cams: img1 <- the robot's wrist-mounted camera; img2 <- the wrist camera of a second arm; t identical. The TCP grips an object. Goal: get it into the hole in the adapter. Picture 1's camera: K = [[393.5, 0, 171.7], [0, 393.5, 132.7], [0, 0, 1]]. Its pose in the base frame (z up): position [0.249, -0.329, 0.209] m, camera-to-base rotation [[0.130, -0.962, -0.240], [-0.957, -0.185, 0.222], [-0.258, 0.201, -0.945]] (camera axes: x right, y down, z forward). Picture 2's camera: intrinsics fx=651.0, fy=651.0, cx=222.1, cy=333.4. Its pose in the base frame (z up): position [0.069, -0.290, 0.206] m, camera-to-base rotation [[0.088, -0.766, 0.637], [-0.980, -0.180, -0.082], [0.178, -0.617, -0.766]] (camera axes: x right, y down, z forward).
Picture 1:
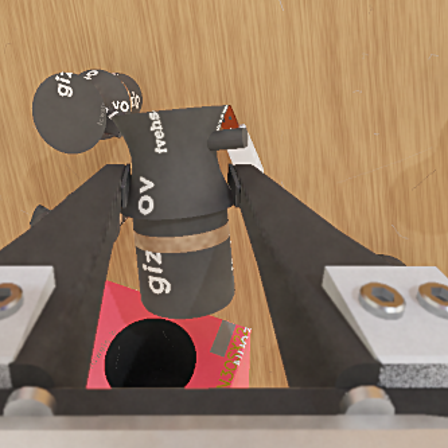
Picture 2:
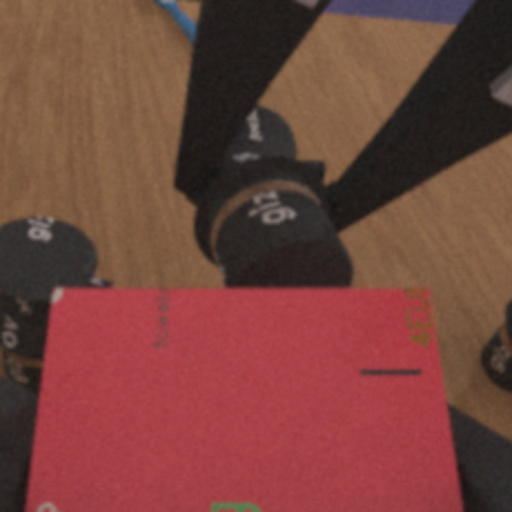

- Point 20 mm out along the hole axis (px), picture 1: (144, 312)
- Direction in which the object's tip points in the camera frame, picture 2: [0.21, 0.68, -0.70]
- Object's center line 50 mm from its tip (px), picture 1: (172, 135)
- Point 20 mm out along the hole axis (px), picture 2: (253, 267)
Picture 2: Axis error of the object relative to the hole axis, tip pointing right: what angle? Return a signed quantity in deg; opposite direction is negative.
14
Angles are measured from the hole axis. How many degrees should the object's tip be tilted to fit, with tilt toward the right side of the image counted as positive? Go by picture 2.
-14°
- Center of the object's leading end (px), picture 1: (188, 296)
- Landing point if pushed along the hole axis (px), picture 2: (298, 373)
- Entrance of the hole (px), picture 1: (150, 357)
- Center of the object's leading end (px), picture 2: (294, 290)
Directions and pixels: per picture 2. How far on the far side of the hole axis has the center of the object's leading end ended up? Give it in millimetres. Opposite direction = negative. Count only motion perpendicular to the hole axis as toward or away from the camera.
11.1
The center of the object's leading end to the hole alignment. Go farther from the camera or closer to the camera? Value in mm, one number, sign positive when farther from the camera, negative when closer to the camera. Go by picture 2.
-11.1
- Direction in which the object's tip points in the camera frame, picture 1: [0.10, 0.99, 0.02]
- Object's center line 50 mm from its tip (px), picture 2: (242, 176)
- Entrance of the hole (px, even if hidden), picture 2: (255, 354)
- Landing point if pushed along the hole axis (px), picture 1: (190, 340)
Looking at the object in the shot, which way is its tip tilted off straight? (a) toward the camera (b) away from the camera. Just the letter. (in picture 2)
a
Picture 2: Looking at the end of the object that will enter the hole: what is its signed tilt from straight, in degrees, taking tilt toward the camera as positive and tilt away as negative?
19°
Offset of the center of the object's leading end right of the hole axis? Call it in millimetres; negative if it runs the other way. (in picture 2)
8.7
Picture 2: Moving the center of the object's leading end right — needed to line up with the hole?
No
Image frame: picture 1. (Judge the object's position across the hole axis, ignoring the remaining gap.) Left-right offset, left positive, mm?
-13.5 mm
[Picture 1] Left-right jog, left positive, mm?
13.5 mm
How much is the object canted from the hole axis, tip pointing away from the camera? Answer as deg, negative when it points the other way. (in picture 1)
-24
